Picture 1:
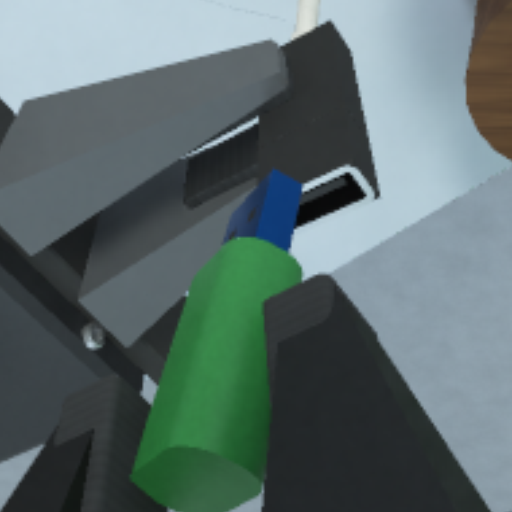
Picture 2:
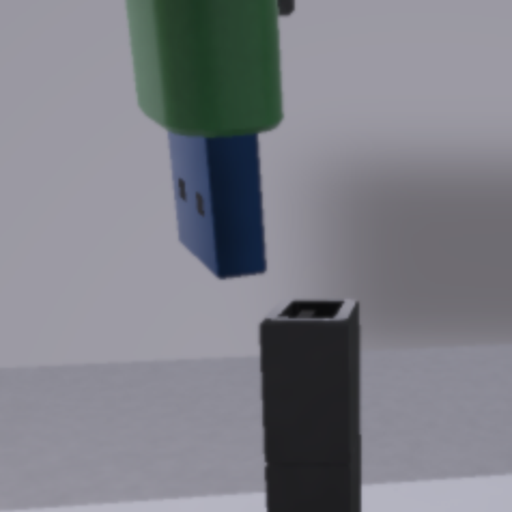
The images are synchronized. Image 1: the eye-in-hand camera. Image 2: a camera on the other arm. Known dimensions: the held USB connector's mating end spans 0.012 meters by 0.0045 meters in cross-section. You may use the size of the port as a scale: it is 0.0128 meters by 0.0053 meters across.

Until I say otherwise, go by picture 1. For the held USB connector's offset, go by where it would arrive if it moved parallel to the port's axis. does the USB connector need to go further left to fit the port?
no
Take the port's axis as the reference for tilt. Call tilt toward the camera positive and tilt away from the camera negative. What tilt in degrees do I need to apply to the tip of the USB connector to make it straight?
-7°
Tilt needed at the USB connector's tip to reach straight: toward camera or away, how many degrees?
Away, 7°
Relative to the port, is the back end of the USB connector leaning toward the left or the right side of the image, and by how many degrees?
Toward the left side, 11 degrees
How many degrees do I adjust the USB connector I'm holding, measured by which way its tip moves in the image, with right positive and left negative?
-11°
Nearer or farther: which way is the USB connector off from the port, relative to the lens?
Nearer
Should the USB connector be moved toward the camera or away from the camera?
away from the camera
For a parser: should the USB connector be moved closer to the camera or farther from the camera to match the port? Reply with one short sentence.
It should be moved farther from the camera.
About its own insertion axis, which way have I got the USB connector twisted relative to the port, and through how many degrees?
Counterclockwise, through 28 degrees.
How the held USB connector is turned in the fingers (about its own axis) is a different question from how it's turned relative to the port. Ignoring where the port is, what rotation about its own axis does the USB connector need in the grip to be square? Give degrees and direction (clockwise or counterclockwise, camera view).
28° clockwise
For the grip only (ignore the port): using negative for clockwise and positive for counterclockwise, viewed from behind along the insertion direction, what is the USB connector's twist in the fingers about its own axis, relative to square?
28°
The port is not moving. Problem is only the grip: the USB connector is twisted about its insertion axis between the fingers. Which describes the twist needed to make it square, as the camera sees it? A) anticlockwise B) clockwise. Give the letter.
B
